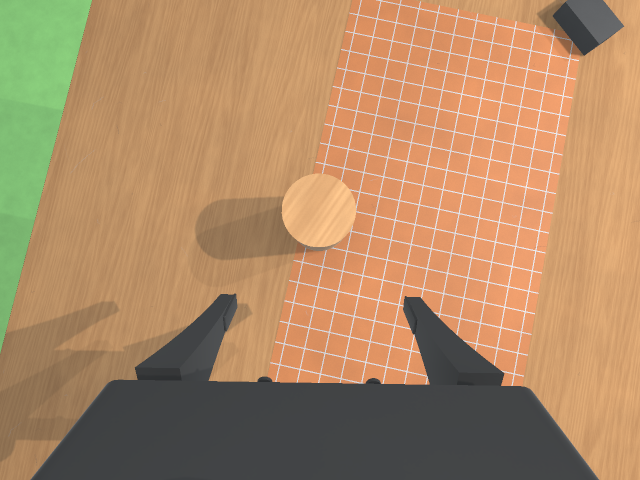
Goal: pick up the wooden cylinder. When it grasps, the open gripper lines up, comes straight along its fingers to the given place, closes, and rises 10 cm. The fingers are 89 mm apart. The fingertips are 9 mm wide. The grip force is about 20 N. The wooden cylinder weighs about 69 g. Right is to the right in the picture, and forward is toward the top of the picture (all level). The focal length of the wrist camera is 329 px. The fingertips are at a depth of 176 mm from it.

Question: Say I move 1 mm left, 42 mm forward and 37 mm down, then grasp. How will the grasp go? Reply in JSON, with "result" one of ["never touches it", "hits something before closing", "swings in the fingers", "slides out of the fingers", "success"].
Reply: {"result": "success"}

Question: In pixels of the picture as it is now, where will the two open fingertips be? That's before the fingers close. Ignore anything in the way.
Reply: [251, 228] and [387, 230]

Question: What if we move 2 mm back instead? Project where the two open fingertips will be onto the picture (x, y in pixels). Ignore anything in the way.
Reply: [236, 303] and [403, 306]

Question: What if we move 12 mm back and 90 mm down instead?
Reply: [265, 303] and [375, 304]
